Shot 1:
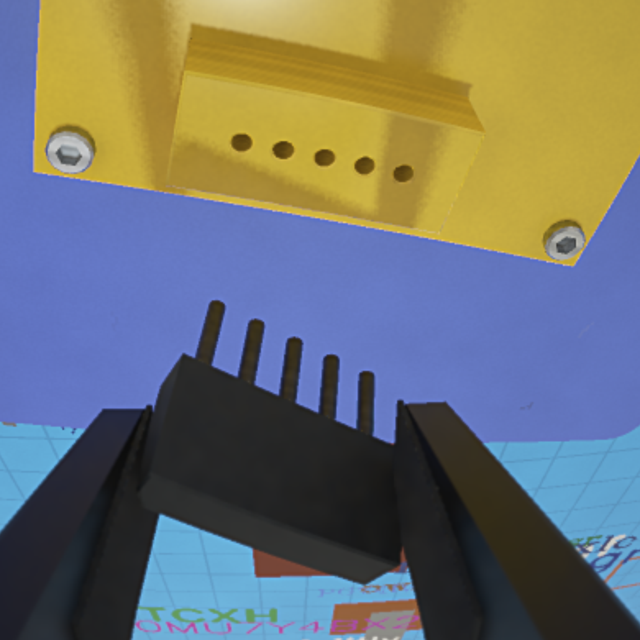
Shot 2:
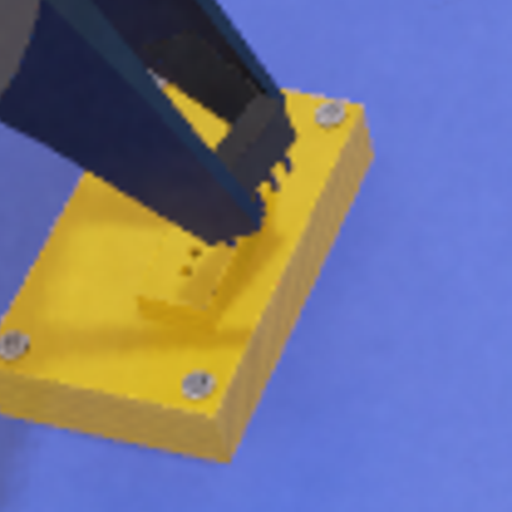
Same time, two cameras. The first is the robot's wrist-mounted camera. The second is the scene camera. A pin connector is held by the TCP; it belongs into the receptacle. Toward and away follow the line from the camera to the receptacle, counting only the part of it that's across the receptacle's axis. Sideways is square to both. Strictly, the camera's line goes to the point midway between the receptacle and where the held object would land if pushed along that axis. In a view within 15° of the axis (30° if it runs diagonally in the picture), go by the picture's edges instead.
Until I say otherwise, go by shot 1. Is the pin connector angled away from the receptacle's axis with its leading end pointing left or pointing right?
Right
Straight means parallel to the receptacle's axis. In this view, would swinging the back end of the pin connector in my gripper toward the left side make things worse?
Yes
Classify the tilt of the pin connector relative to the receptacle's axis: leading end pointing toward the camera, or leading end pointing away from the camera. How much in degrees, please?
Away, 3 degrees
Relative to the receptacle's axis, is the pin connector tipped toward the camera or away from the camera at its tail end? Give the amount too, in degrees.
Toward, 3 degrees
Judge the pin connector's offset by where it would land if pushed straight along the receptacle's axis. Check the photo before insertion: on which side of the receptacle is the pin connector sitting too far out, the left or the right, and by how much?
The left, 5.4 mm
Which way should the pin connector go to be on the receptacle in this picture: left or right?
right
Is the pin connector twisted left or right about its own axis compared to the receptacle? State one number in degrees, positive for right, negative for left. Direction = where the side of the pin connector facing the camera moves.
15
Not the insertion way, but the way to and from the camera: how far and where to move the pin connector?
14.8 mm closer to the camera
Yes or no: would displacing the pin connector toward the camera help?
Yes
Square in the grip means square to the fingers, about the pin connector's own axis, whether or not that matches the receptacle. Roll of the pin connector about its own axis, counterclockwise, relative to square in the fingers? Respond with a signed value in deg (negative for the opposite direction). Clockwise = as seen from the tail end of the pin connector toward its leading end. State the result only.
-29
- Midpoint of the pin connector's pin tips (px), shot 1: (294, 342)
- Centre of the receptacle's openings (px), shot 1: (324, 159)
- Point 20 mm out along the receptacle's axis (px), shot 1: (340, 271)
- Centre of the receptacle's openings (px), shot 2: (204, 233)
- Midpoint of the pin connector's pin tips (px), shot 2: (260, 206)
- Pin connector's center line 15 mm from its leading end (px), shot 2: (244, 171)
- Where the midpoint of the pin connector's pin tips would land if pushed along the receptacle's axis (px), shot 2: (272, 249)
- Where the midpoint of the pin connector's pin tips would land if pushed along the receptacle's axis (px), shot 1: (290, 255)
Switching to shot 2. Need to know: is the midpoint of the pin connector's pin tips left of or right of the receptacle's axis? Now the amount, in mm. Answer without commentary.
Right, 12.6 mm
